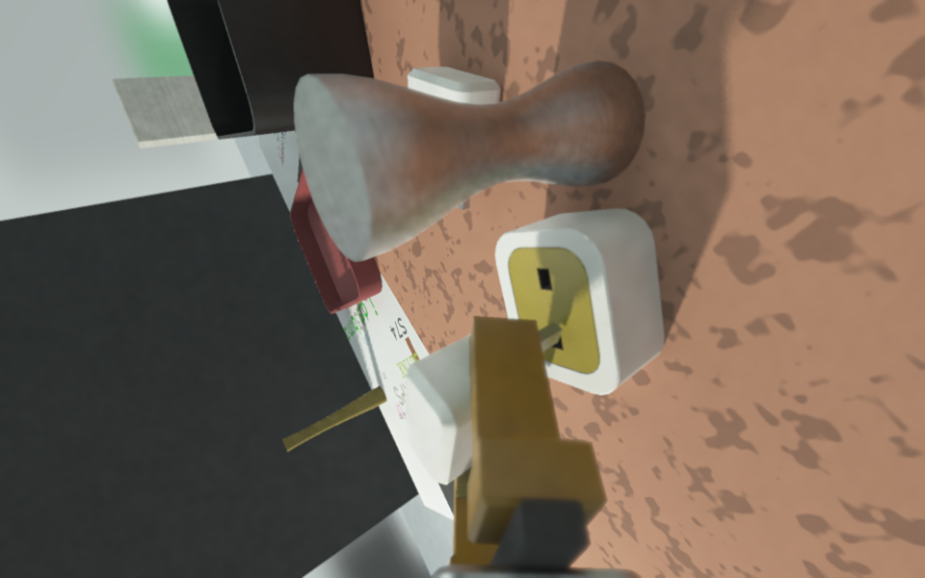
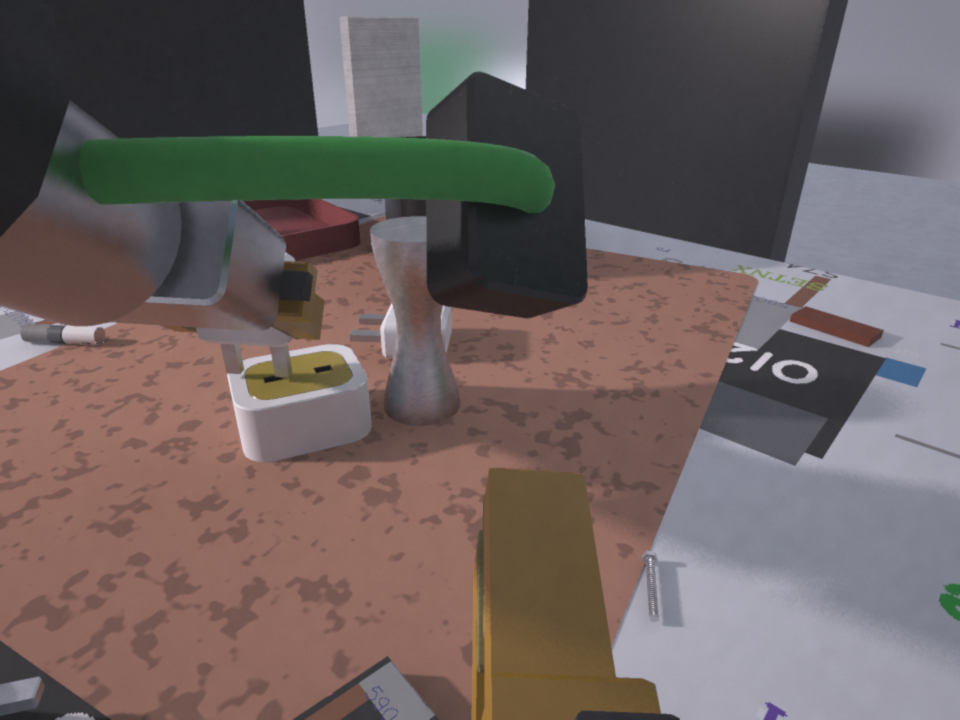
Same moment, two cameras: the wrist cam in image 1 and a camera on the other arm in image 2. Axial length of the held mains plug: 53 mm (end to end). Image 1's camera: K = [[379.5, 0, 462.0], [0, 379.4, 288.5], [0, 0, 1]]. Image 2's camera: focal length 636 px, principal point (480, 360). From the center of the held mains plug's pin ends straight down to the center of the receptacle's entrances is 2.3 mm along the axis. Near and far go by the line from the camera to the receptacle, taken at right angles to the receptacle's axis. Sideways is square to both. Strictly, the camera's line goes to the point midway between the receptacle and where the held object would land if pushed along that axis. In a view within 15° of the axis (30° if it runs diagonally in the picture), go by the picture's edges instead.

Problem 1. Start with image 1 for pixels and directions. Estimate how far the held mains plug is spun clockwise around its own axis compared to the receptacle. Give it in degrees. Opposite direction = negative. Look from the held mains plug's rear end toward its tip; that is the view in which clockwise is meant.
31

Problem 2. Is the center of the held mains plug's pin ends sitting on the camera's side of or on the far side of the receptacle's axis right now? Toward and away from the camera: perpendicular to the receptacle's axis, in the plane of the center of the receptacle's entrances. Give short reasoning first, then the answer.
Image 1: tip at (548, 352), receptacle at (550, 309)
Image 2: tip at (259, 374), receptacle at (298, 373)
Let g be the gap along the axis, d the offset away from image 1's camera, and s the offset downward in image 1
s ≈ 12.5 mm
In image 1 it looks 7.9 mm out along the axis: 0.76 g + 0.65 d - 0.04 s = 7.9
In image 2 it looks -16.1 mm across the axis (right is positive): -0.61 d - 0.79 s = -16.1
Solving: g = 2.3 mm, d = 10.2 mm
Final answer: Far side
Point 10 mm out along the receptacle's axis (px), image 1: (529, 320)
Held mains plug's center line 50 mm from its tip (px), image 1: (431, 426)
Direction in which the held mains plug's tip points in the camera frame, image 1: [0.79, -0.34, 0.51]
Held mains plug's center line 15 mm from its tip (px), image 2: (254, 343)
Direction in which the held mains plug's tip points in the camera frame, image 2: [0.00, 0.88, 0.47]
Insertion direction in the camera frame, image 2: [0.00, 0.88, 0.47]
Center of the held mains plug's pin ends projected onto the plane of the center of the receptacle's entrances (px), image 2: (260, 378)
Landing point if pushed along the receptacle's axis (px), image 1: (553, 350)

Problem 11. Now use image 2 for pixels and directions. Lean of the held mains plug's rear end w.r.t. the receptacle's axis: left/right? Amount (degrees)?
0°
